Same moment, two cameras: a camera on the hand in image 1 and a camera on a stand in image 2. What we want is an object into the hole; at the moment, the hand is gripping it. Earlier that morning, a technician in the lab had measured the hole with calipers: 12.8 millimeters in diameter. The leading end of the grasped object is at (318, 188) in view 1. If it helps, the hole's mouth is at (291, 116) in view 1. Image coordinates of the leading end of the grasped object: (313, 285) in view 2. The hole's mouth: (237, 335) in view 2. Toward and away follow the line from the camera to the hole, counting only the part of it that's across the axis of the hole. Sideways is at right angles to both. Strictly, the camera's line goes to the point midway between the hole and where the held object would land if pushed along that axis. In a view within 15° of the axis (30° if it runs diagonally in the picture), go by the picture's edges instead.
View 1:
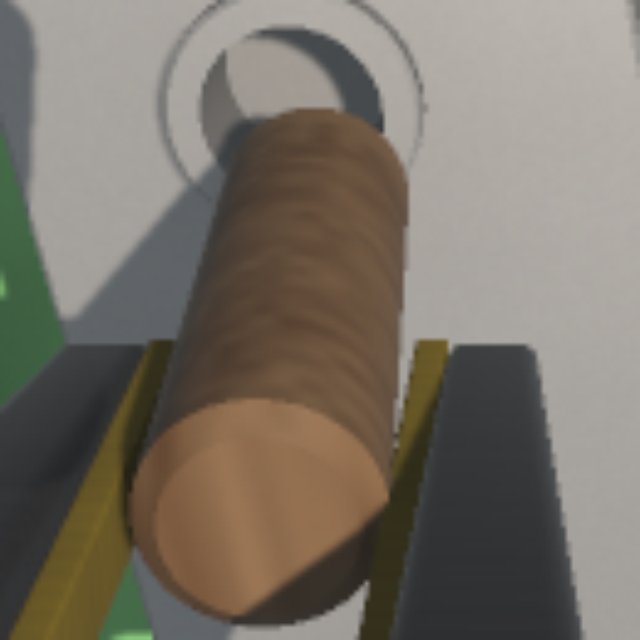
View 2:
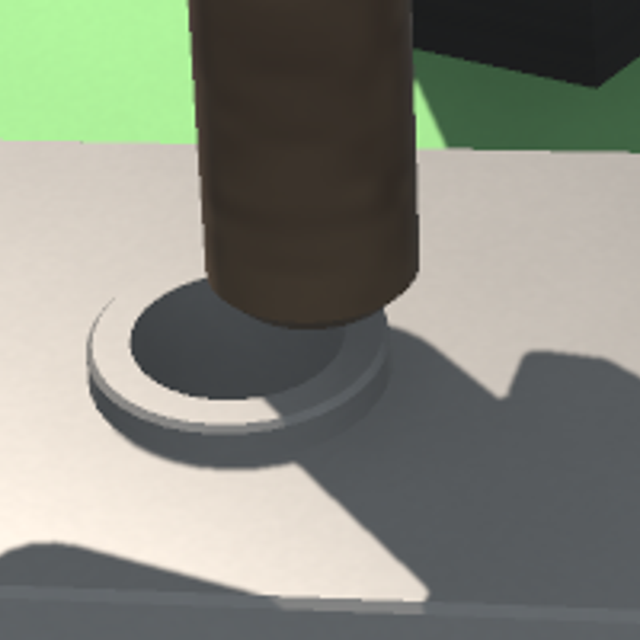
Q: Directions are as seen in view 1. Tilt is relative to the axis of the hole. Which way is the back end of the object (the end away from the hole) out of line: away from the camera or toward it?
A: Toward it

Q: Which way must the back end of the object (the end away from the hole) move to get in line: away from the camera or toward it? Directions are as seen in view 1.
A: Away from the camera

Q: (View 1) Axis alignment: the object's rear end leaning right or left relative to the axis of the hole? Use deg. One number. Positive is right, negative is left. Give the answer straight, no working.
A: 3

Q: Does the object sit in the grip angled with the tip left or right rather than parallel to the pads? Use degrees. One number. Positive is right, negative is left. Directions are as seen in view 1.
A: -4

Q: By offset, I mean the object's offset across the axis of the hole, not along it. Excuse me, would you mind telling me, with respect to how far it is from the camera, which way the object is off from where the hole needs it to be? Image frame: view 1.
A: Too far from the camera

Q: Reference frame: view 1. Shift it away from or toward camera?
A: Toward

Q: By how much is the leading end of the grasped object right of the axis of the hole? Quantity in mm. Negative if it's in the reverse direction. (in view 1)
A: 3.5

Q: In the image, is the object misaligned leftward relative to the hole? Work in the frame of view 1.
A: No

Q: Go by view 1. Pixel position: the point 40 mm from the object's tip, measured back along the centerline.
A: (273, 445)

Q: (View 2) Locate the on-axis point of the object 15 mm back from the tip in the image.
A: (302, 60)

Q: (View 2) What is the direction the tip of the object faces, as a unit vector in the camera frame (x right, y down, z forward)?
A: [0.05, 0.87, 0.49]

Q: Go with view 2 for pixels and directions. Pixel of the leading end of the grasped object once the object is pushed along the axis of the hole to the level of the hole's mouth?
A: (316, 324)

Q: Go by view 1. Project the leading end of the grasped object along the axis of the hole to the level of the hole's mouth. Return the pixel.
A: (323, 174)

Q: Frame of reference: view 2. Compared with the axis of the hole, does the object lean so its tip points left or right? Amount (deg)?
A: left, 1°
